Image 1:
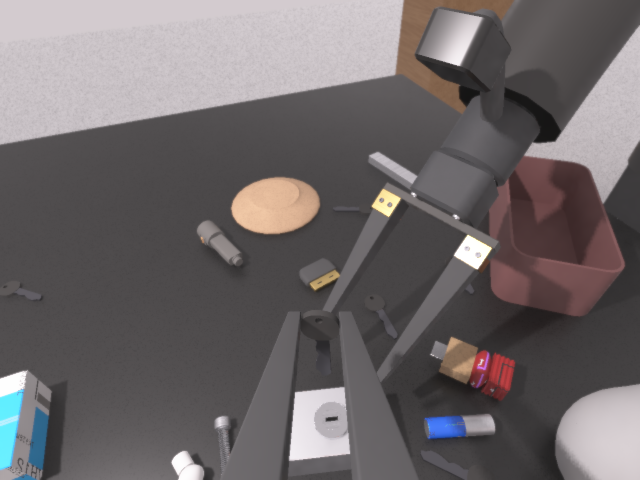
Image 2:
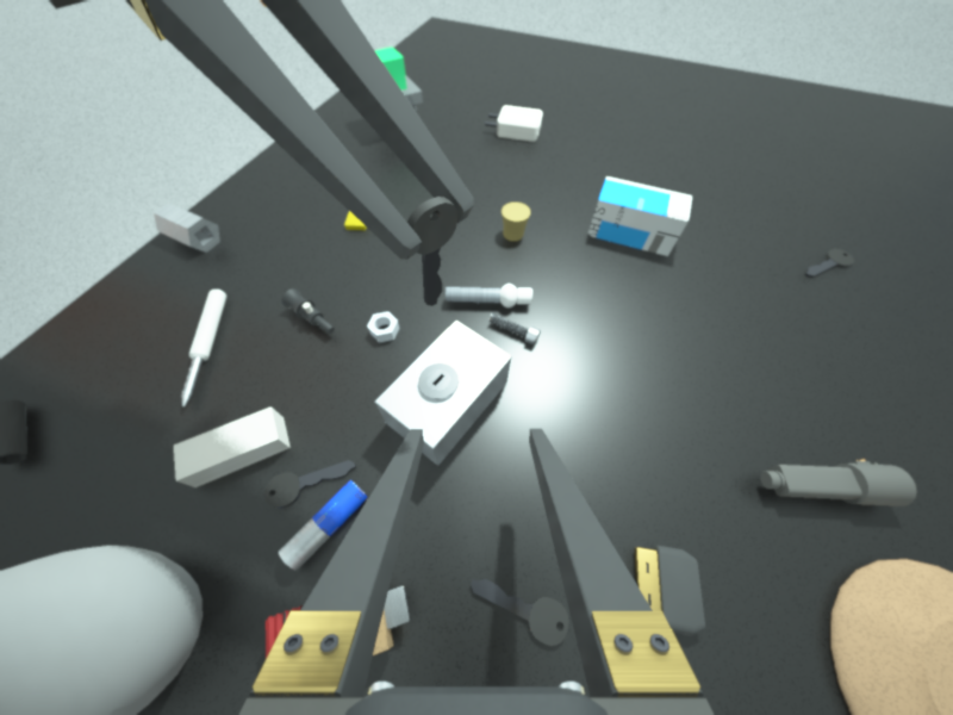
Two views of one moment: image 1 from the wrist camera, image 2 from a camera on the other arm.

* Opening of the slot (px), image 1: (331, 419)
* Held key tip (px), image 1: (324, 373)
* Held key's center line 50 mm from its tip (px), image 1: (319, 317)
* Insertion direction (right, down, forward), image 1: [0.02, 0.72, 0.69]
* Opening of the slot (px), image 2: (438, 379)
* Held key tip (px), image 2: (433, 303)
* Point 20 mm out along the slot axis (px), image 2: (435, 363)
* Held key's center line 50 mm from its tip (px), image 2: (432, 211)
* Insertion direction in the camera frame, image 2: [-0.01, 0.52, 0.86]
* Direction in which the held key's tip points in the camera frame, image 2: [-0.09, 0.49, 0.87]
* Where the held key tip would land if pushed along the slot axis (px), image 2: (443, 374)
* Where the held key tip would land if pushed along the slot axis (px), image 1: (325, 419)

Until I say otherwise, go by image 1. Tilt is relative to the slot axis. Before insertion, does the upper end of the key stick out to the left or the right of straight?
left

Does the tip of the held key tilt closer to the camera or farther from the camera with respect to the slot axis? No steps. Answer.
Closer

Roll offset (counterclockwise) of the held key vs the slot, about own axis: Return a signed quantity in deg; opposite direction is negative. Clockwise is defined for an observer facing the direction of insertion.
-12.6

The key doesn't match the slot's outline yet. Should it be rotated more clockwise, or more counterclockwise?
It should be rotated more counterclockwise.

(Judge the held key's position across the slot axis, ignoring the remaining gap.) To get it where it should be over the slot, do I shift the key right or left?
right

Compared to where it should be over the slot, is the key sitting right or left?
left

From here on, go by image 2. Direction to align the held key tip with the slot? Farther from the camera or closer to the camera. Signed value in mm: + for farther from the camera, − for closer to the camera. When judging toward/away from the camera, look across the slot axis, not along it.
-2.9

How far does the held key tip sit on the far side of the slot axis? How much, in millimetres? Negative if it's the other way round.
2.9
